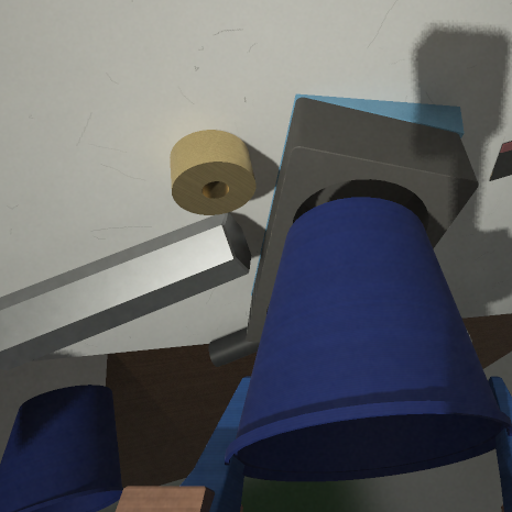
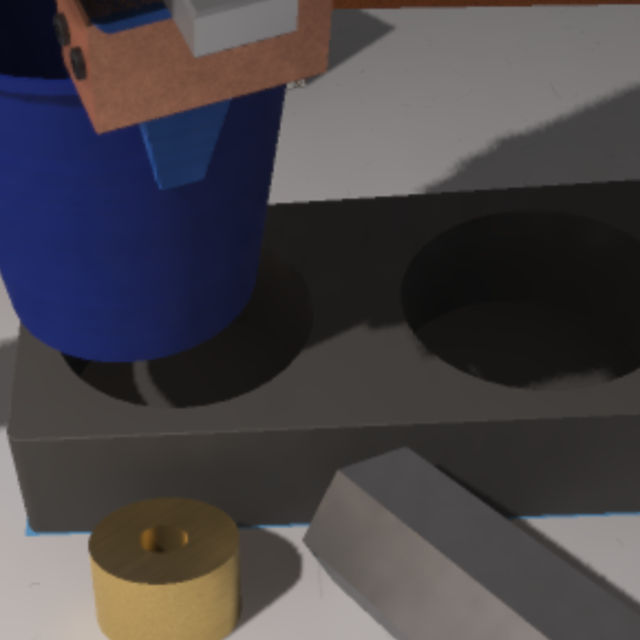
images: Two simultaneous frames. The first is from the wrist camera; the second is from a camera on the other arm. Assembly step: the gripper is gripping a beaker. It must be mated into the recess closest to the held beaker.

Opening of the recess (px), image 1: (361, 228)
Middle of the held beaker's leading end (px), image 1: (356, 244)
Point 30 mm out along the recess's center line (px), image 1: (366, 292)
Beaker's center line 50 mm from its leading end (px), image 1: (367, 391)
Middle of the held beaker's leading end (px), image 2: (132, 276)
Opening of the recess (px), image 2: (182, 314)
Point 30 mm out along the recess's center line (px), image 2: (174, 198)
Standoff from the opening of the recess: 16 mm
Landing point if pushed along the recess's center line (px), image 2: (138, 336)
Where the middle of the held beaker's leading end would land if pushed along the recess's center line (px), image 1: (354, 211)
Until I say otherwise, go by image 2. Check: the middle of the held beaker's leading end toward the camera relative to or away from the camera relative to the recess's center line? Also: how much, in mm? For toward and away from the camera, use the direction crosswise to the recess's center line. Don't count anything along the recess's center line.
Toward, 5 mm
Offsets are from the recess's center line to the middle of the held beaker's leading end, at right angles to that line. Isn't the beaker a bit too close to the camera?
Yes
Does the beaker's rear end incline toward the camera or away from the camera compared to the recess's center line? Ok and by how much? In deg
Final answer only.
0°
